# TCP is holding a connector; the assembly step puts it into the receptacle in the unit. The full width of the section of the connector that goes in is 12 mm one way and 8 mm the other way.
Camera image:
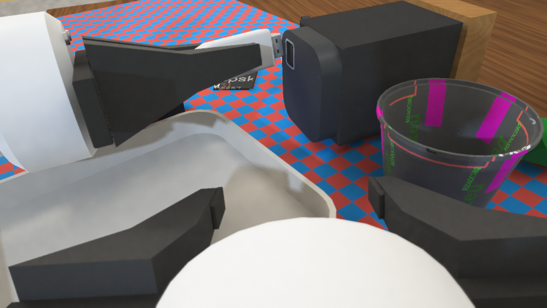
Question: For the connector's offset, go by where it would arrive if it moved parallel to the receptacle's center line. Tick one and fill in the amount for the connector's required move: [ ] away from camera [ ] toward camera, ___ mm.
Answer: Toward camera, 11 mm
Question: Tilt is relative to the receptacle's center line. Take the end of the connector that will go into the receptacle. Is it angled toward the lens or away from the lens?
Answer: Away from the lens
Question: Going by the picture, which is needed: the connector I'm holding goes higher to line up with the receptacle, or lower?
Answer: lower
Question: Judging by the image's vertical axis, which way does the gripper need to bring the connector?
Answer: Down
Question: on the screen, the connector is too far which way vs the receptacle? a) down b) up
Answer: b
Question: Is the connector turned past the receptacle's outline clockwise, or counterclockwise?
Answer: counterclockwise
